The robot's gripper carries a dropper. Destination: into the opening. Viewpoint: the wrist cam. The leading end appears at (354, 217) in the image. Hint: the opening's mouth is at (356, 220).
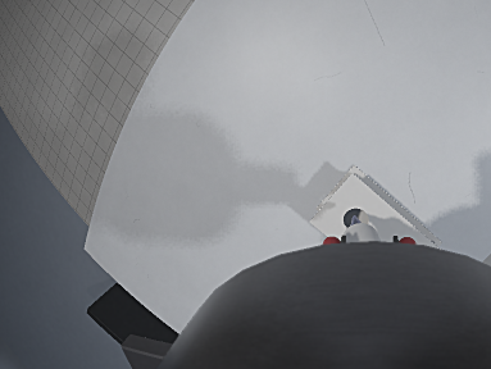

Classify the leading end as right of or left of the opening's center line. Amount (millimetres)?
left, 1.1 mm

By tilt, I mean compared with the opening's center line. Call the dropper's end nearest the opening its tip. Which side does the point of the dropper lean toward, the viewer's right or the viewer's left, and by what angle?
The viewer's left, 9°

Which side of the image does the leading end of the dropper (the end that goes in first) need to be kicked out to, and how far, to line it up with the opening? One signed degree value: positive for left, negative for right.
-9°

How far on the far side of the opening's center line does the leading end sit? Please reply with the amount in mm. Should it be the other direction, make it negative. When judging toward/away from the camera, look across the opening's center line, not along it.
-8.5

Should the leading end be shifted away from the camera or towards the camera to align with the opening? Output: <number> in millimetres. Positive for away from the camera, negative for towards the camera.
8.5
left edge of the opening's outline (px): (343, 219)
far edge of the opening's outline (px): (354, 232)
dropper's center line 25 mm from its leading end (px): (359, 238)
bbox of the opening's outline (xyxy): [343, 208, 368, 232]
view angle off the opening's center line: 20 degrees
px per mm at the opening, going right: 1.7
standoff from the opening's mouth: 18.0 mm
